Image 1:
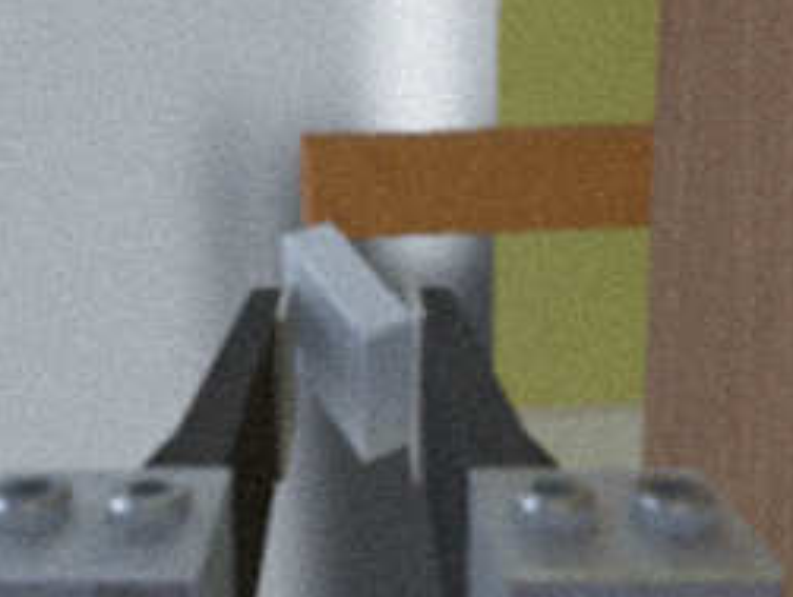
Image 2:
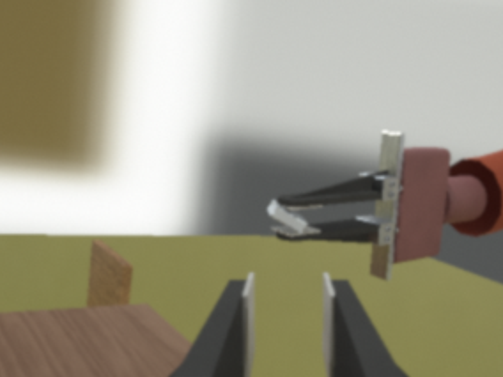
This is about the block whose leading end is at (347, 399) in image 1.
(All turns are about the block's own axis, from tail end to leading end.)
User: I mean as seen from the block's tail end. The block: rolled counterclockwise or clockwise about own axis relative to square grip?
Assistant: Counterclockwise
